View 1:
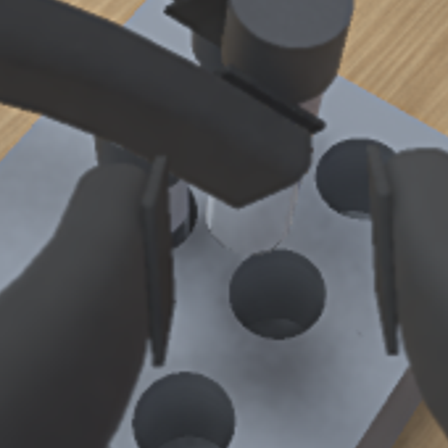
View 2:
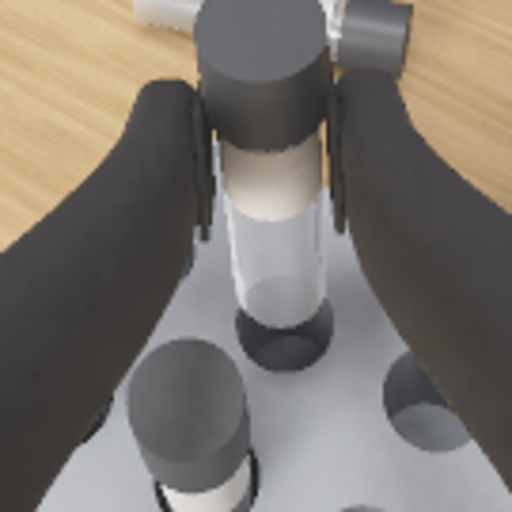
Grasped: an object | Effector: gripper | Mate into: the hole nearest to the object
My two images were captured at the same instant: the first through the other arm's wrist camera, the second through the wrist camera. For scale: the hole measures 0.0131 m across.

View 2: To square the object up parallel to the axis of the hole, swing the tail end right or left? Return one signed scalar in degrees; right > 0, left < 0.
-0.8
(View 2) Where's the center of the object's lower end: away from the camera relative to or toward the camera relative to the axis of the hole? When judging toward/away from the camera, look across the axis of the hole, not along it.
Toward
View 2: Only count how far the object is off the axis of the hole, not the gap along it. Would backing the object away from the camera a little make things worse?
No
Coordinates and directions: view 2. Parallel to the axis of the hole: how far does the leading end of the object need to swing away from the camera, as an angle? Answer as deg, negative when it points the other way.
5.5
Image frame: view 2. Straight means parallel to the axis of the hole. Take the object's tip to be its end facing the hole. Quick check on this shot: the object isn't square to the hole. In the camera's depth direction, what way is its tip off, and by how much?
Toward the camera, 5.5°
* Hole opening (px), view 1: [277, 293]
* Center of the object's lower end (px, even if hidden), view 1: [248, 219]
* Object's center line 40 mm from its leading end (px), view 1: [284, 38]
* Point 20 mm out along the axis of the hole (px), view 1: [279, 219]
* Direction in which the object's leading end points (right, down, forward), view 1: [-0.09, 0.65, 0.75]
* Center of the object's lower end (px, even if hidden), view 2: [280, 288]
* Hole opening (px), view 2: [284, 322]
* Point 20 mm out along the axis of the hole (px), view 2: [278, 255]
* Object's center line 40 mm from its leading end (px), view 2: [264, 79]
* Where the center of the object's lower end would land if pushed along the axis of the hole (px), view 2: [287, 352]
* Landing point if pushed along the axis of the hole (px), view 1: [248, 291]
